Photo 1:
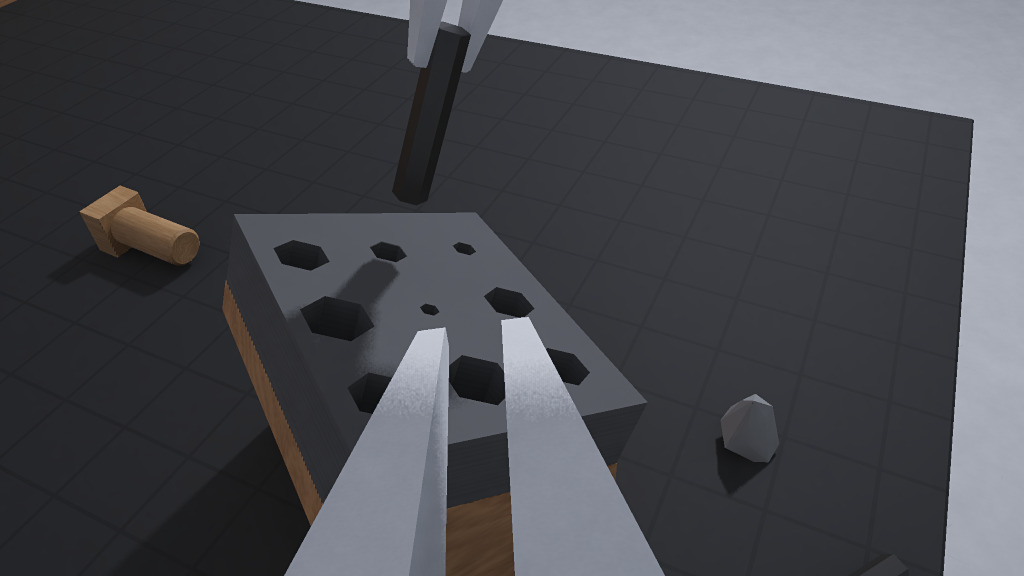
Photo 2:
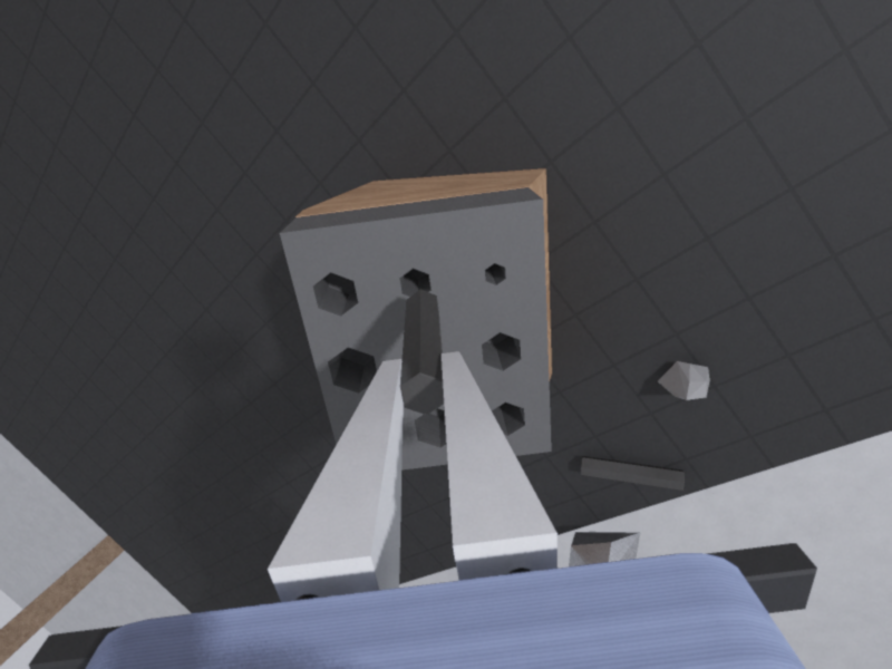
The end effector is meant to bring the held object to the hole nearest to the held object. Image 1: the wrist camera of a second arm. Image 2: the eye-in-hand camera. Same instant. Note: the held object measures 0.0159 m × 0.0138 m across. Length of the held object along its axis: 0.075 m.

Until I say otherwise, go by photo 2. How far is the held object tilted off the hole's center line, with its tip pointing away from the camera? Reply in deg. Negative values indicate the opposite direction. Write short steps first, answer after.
If it were straight, the held object would be seen about 22° from end-on
It's seen about 22° from end-on
Its tail end leans 22 - 22 = 0°
Final answer: 0
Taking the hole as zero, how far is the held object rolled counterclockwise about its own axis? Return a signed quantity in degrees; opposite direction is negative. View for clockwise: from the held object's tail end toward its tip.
0
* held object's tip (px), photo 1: [409, 196]
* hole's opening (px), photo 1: [388, 251]
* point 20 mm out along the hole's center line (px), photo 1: [397, 213]
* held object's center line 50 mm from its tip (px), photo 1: [436, 89]
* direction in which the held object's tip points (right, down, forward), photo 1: [-0.29, 0.81, 0.51]
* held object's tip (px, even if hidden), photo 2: [422, 305]
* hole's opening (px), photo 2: [415, 284]
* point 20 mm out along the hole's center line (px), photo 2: [415, 298]
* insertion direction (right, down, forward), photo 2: [-0.05, -0.43, 0.90]
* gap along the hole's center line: 28.7 mm
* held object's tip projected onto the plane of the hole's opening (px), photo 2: [422, 283]
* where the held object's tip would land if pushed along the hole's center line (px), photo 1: [395, 251]
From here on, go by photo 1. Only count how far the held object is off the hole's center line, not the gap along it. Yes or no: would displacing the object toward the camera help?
Yes
